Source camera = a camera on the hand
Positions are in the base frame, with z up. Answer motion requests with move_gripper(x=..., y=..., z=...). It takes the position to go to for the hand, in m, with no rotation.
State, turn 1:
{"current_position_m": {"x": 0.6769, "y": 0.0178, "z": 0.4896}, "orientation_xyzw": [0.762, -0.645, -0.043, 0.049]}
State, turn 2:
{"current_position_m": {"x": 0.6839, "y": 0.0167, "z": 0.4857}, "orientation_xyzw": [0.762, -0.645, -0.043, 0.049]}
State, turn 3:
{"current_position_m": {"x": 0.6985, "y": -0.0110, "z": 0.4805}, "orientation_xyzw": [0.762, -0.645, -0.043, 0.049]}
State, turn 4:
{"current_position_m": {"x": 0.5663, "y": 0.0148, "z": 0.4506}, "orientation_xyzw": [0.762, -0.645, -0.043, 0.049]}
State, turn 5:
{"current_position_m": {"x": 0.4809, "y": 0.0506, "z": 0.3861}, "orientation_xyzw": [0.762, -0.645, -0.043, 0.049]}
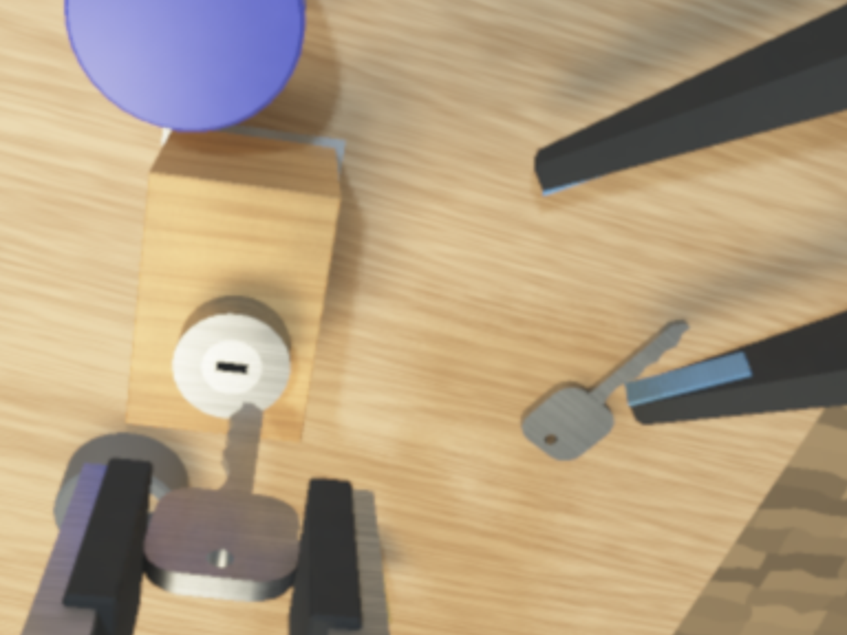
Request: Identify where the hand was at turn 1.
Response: {"x": 0.6769, "y": 0.0178, "z": 0.4896}
